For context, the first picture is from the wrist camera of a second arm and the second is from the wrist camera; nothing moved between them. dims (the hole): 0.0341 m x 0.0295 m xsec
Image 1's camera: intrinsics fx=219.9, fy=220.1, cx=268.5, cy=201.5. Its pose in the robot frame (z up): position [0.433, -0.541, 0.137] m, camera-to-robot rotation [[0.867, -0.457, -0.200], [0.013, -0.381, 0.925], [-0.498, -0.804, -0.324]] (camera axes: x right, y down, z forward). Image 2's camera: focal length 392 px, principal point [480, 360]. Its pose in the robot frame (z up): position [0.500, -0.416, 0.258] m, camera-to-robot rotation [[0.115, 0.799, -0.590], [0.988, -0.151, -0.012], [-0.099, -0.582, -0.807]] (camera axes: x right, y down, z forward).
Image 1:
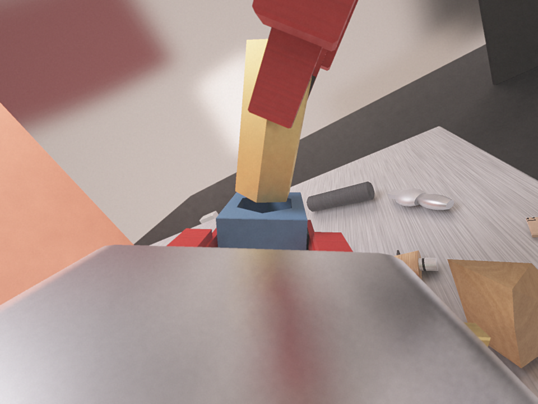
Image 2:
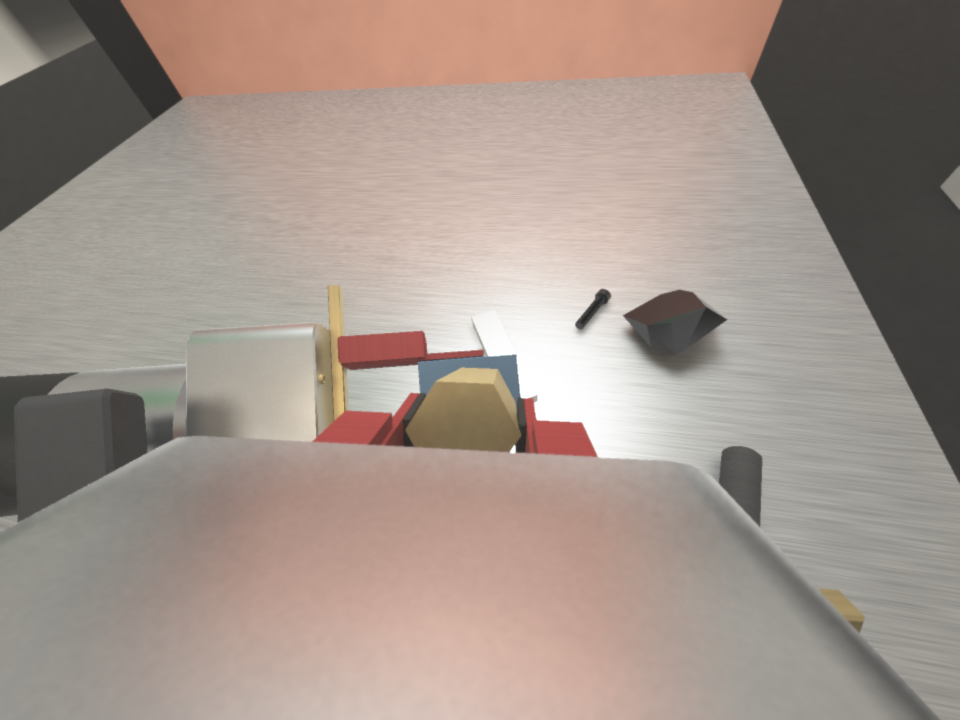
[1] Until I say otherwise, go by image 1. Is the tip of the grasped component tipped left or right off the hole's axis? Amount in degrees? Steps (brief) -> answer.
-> Tip at [263, 191]
30 mm back along its center line: [271, 137]
If it were straight, that would be at [262, 136]
The difference has a component of 8.0 px right
At about 1.91 px/mm, that's 8.0 / 1.91 = 4.2 mm
Its rear end leans asin(4.2 / 30) = 8° that way, so its tip points left
Answer: 8° left
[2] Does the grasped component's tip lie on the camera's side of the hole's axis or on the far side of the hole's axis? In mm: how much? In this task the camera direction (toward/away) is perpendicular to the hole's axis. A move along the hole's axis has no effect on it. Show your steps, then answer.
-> Tip at [263, 191], hole at [265, 202]
Gap along the axis ≈ 5.9 mm
Pushed straight in, it lands at [263, 200]
Its miss has a component of 1.8 px away from the camera
Scale that way ≈ 0.53 px/mm
Offset = 1.8 / 0.53 = 3.4 mm
Answer: 3.4 mm to the far side
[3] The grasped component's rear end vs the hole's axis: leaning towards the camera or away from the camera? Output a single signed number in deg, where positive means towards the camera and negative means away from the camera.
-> 8
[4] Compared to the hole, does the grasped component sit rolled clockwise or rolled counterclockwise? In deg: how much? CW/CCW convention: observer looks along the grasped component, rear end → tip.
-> 7° clockwise
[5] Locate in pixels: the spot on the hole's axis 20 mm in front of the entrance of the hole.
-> [265, 167]
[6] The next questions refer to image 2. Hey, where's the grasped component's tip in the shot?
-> [478, 399]
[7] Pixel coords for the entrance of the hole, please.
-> [471, 402]
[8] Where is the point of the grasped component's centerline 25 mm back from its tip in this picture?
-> [474, 408]
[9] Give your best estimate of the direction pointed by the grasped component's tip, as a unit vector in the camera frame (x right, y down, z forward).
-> [0.06, -0.04, 1.00]
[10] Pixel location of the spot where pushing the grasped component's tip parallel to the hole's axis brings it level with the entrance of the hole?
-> [478, 399]
